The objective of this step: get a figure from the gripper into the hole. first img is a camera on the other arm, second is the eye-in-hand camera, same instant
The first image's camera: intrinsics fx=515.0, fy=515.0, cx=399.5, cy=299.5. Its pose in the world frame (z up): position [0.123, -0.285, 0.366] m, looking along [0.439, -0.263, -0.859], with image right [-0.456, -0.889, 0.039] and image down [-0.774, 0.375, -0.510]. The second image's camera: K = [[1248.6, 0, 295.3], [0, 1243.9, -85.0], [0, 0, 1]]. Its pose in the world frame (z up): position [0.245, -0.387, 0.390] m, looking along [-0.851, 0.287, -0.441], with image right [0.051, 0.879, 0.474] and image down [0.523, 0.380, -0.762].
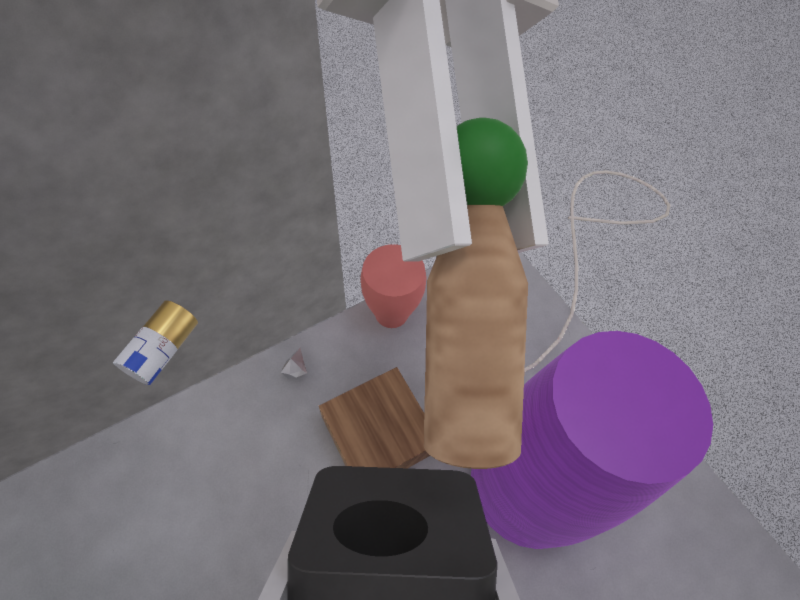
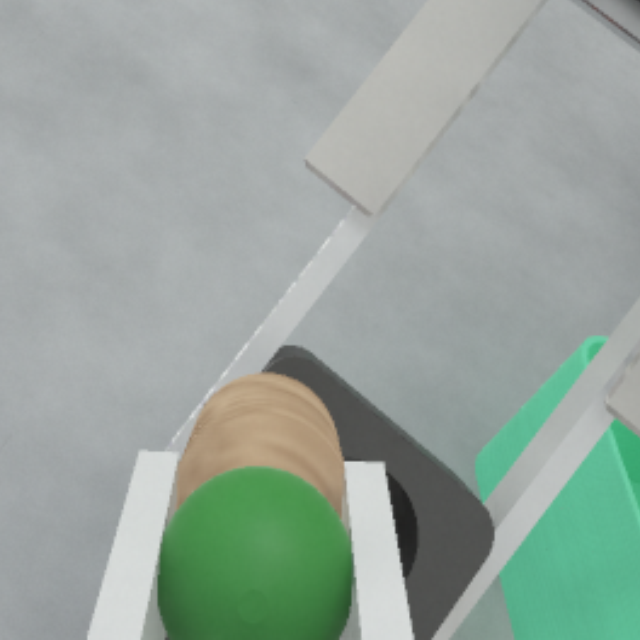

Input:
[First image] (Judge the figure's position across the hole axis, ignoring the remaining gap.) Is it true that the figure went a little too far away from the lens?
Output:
No

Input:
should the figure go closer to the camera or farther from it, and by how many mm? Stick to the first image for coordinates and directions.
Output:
farther from the camera, 2.4 mm

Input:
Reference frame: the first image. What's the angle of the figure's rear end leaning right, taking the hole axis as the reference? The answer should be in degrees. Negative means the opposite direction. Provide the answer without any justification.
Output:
-1

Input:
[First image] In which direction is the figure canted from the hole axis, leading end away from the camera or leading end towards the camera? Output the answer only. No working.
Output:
Towards

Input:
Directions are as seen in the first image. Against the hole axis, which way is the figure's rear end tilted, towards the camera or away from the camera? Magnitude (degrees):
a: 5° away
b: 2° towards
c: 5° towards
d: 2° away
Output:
d
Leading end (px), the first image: (471, 448)
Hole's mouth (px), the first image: (380, 525)
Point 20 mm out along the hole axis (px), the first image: (383, 440)
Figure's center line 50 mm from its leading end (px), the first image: (479, 206)
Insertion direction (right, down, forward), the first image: [-0.04, 0.99, 0.15]
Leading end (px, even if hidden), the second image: (264, 450)
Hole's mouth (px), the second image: (347, 534)
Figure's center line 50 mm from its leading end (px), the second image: (257, 551)
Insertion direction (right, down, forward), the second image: [-0.02, 0.27, 0.96]
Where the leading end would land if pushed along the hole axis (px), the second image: (265, 430)
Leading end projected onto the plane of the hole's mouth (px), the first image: (466, 539)
